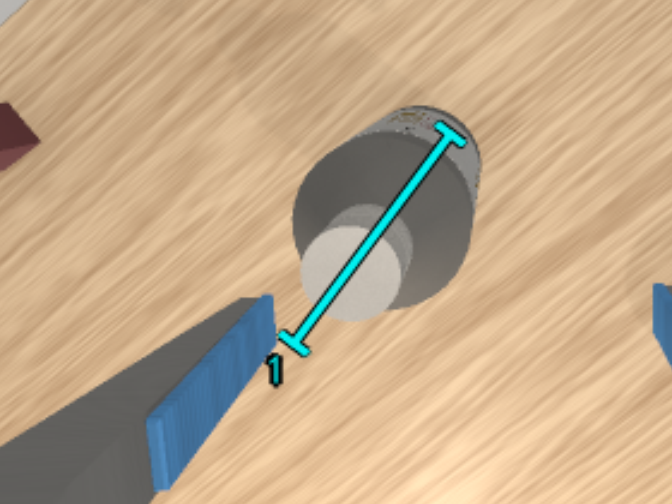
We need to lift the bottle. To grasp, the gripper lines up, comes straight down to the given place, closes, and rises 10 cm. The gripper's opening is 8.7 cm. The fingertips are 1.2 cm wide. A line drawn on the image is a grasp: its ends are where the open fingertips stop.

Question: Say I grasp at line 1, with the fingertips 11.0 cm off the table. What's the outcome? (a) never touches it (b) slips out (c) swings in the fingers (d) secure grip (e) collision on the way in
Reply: d
